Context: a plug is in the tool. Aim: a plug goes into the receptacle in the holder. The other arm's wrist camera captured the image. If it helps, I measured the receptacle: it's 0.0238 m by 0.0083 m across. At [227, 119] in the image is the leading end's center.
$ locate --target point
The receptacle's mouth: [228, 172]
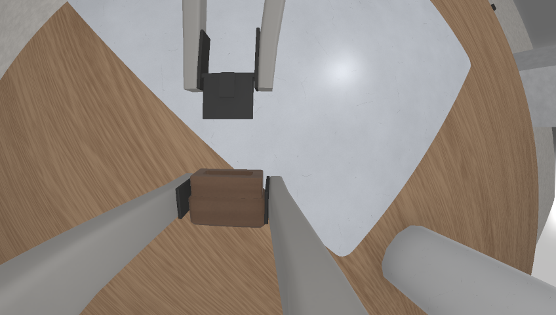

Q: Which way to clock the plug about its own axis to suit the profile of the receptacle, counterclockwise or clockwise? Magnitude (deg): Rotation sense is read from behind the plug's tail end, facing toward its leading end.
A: 0°

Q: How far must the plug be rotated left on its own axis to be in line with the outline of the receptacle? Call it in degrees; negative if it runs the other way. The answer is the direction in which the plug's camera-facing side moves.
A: 0

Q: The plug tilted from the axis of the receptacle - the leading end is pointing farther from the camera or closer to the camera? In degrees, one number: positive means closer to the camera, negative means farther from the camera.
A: 0

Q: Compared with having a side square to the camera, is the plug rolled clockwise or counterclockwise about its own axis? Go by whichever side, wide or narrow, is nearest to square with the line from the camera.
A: Clockwise

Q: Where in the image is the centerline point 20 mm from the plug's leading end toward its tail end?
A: [229, 76]

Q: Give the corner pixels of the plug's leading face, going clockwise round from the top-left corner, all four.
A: [202, 119], [206, 119], [253, 119], [251, 119]

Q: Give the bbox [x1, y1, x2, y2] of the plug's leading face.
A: [202, 119, 253, 119]

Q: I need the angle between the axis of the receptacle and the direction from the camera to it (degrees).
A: 77°

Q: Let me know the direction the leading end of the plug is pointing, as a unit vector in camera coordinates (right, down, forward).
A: [-0.02, 0.99, 0.16]

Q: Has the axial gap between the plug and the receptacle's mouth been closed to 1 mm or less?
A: No

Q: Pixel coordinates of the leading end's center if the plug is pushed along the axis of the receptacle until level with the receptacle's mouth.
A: [228, 172]

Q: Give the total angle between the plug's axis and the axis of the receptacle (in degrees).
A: 0°
